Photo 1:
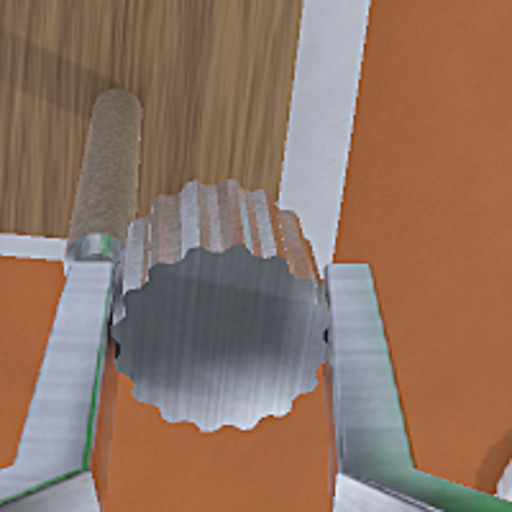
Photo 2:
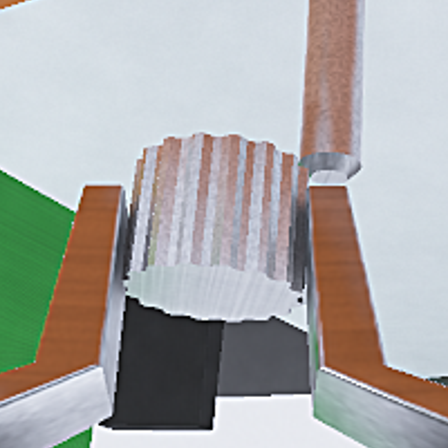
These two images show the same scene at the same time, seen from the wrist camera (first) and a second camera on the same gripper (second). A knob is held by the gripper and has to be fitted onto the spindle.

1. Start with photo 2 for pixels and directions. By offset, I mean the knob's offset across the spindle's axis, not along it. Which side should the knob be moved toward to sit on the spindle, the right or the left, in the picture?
right
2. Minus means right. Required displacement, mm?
-12 mm
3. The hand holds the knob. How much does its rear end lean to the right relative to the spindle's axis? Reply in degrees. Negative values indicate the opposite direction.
+0.8
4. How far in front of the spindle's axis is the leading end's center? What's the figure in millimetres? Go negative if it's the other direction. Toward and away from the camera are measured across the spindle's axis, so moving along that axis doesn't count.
0
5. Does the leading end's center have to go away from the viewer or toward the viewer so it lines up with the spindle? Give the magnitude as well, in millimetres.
0 mm
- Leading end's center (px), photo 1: (216, 268)
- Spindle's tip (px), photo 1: (97, 272)
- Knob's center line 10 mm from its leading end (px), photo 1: (220, 317)
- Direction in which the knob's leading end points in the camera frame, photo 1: [-0.07, -0.29, 0.95]
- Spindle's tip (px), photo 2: (329, 178)
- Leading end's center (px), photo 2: (223, 174)
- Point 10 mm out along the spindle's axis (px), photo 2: (324, 260)
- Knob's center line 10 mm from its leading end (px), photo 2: (215, 255)
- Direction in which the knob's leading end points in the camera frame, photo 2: [0.07, -0.82, 0.57]
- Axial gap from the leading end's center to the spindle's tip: 0 mm
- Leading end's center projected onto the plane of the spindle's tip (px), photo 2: (223, 171)
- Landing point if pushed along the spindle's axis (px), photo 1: (216, 266)
